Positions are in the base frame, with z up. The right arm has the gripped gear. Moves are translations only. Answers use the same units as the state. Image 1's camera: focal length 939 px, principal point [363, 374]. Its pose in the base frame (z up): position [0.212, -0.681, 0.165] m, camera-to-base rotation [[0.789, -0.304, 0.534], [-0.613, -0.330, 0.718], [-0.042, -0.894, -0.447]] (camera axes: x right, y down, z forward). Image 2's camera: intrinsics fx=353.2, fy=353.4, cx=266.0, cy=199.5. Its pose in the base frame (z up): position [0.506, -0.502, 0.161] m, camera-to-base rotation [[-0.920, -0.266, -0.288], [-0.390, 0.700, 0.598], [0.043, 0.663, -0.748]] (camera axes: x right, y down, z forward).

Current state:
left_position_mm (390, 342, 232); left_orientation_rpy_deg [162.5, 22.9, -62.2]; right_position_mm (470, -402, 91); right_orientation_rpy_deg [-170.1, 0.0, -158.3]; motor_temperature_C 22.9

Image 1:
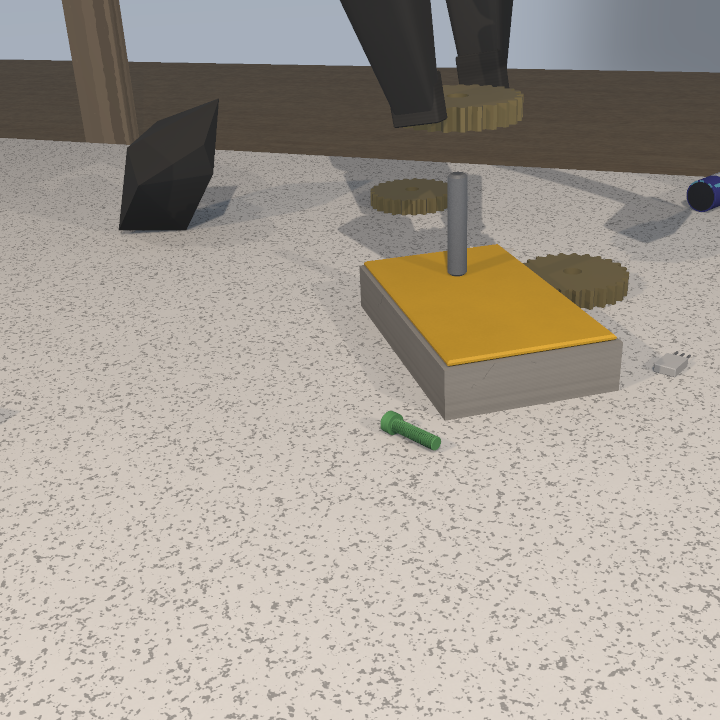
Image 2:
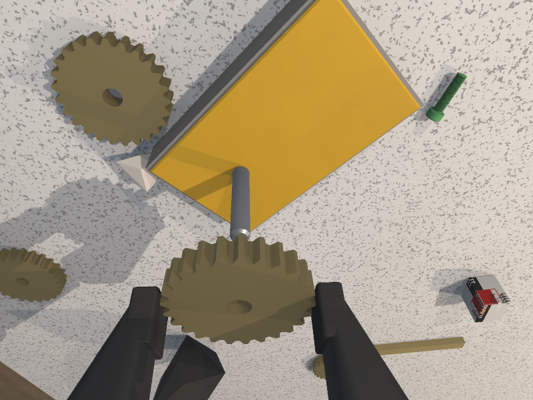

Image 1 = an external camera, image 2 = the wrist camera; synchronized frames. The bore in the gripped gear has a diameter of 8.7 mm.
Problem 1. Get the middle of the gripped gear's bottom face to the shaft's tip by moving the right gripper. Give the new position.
(470, -402, 69)
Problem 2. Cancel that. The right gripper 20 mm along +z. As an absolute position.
(470, -402, 111)
